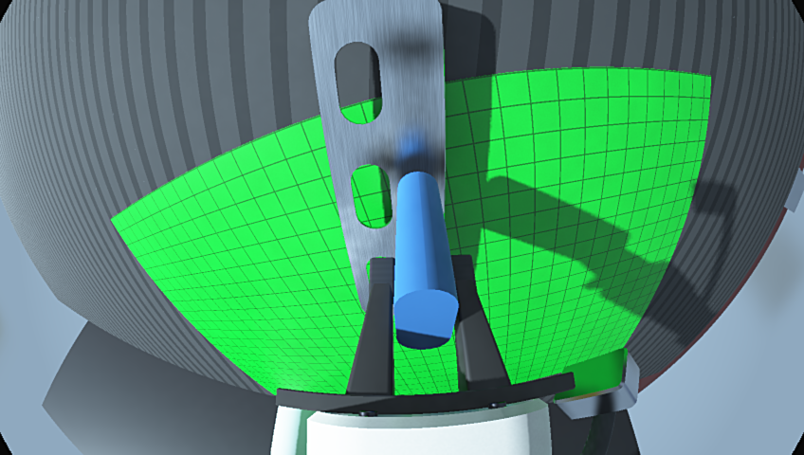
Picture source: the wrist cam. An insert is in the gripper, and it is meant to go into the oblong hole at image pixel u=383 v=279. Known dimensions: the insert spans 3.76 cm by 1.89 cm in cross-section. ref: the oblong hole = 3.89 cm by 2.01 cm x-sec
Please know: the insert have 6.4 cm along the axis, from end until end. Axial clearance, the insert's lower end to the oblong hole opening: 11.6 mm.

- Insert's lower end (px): [417, 206]
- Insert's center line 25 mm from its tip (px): [420, 241]
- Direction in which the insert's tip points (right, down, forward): [0.01, -0.64, 0.77]
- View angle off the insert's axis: 35.6°
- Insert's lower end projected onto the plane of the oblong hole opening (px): [417, 194]
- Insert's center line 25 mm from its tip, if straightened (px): [418, 237]
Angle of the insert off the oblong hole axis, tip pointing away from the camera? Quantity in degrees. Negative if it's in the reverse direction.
-4.7
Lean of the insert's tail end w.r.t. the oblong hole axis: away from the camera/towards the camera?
Away
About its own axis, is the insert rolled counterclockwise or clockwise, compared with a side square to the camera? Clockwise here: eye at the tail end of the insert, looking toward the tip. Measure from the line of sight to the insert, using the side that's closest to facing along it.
Clockwise
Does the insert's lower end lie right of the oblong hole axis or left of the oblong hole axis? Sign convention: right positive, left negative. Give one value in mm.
16.4
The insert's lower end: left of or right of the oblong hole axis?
Right
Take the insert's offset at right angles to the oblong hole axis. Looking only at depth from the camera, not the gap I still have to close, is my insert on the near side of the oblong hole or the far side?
It's on the near side.
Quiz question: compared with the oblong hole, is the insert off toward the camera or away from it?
Toward it
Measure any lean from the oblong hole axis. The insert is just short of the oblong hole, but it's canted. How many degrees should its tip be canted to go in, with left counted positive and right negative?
-1.7°
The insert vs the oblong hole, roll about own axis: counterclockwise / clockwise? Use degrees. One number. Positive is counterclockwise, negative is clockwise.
-2.1
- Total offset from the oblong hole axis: 65.2 mm
